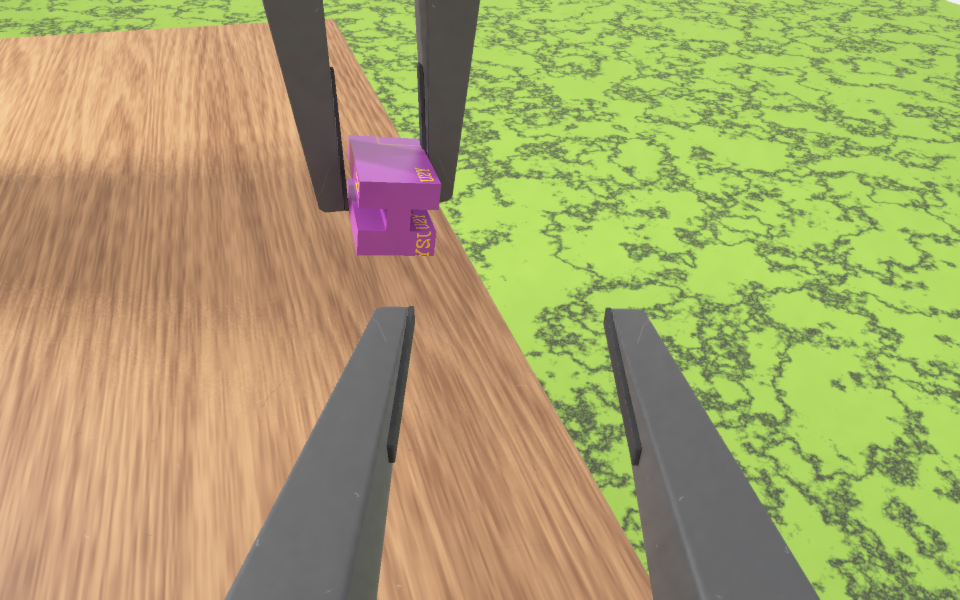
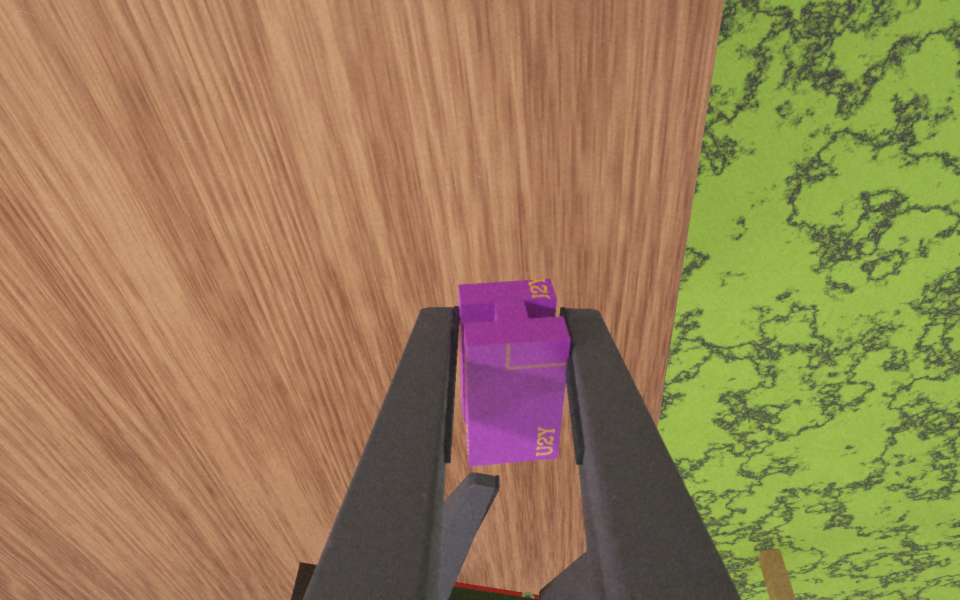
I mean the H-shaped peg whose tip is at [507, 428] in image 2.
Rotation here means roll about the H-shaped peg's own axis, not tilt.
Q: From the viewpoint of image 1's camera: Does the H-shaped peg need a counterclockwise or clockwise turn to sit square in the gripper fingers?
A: Counterclockwise
